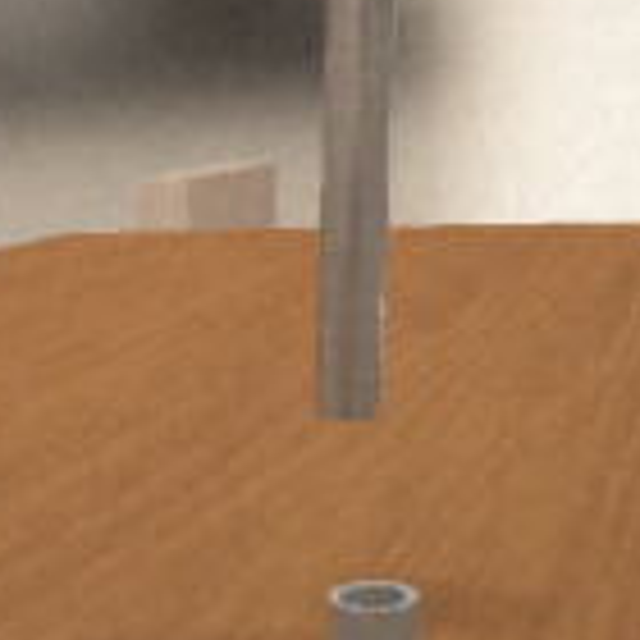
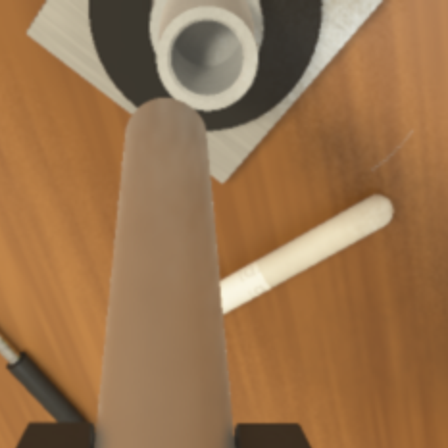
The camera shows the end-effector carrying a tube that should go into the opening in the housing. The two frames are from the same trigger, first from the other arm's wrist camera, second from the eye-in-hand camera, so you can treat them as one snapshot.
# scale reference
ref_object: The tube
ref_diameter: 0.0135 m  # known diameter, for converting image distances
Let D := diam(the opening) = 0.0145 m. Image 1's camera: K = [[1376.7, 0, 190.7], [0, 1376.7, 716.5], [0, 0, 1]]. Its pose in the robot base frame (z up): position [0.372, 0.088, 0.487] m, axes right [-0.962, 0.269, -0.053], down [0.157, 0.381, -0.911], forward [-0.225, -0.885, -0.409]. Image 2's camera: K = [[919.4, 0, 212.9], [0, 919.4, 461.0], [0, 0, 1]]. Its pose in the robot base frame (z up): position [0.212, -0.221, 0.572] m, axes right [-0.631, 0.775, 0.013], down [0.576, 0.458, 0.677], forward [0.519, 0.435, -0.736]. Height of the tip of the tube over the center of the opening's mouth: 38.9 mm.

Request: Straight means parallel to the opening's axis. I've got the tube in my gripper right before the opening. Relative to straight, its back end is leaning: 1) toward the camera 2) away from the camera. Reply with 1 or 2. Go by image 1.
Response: 2
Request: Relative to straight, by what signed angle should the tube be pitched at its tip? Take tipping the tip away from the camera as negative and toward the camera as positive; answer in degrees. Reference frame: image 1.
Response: -2°
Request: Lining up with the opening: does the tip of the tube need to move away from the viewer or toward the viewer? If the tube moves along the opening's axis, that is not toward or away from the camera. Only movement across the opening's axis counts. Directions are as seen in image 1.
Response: toward
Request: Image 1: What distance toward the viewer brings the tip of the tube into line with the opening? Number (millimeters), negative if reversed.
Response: 4.1
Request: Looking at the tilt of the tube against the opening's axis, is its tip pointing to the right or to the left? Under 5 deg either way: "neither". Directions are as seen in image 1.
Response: neither
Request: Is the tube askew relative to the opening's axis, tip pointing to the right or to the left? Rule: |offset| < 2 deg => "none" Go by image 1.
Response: left
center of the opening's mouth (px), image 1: [373, 595]
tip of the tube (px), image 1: [345, 415]
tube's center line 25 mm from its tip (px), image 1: [350, 292]
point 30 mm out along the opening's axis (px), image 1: [373, 460]
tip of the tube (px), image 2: [166, 139]
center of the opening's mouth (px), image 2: [207, 60]
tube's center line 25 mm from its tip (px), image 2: [166, 202]
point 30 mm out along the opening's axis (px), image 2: [208, 122]
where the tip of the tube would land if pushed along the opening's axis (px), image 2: [171, 56]
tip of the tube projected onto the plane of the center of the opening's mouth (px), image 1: [346, 589]
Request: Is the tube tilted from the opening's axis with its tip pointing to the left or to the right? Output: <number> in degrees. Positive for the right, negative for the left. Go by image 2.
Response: -1
